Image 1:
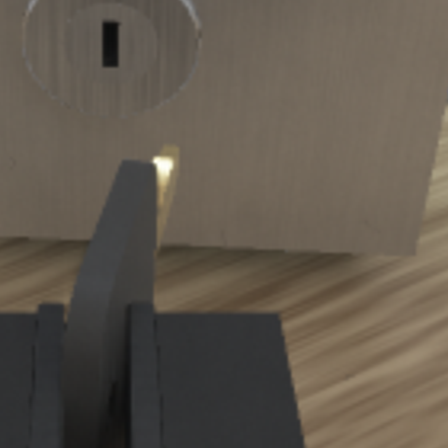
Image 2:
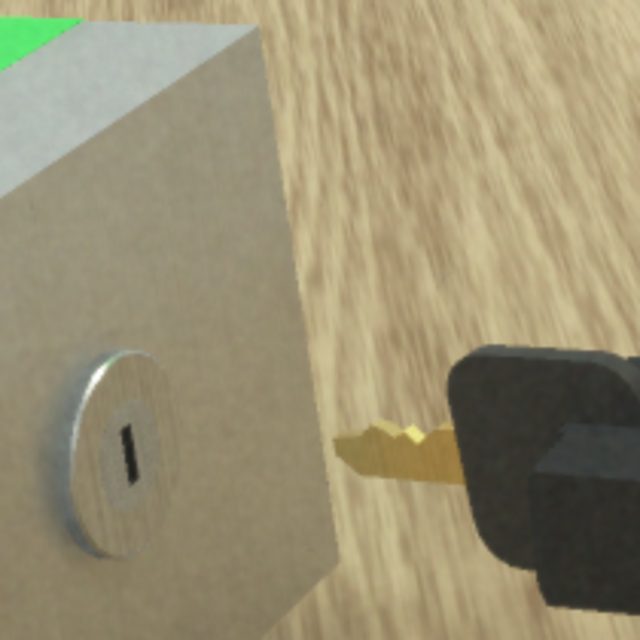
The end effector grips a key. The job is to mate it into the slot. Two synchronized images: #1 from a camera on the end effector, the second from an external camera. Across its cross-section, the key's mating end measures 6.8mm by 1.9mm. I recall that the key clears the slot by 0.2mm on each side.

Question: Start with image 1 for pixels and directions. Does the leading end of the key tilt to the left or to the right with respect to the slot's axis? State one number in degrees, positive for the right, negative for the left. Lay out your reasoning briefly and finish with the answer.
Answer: Leading end at (171, 153)
30 mm back along its center line: (117, 328)
If it were straight, that would be at (168, 354)
The difference has a component of 53.2 px to the left
At about 11.18 px/mm, that's 53.2 / 11.18 = 4.8 mm
Its back end leans asin(4.8 / 30) = 9° that way, so its leading end points to the right
=> 9
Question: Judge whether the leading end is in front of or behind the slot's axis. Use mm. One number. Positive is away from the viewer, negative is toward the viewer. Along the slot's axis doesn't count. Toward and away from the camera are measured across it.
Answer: 0.2
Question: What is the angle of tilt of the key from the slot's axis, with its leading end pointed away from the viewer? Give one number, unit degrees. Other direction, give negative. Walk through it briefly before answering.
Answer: If it were straight, the key would be seen about 37° from end-on
It's seen about 33° from end-on
Its back end leans 37 - 33 = 4° toward the viewer, so its leading end points away from the viewer
=> 4
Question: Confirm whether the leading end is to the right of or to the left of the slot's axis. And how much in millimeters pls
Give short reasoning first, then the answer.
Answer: Leading end at (171, 153), slot at (110, 44)
Gap along the axis ≈ 23.0 mm
Pushed straight in, it lands at (173, 49)
Its miss has a component of 62.9 px to the right
Scale that way ≈ 7.48 px/mm
Offset = 62.9 / 7.48 = 8.4 mm
=> 8.4 mm right
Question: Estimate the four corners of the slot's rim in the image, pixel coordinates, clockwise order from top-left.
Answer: (102, 20), (119, 21), (118, 67), (101, 66)
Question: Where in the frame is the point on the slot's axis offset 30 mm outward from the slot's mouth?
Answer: (94, 185)
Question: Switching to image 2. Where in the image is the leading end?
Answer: (338, 443)
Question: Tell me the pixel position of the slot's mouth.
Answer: (129, 454)
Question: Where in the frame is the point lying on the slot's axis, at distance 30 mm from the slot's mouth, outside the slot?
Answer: (358, 475)
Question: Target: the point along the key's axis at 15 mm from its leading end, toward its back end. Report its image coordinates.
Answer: (443, 452)
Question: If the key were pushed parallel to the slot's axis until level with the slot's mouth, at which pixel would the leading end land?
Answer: (166, 428)
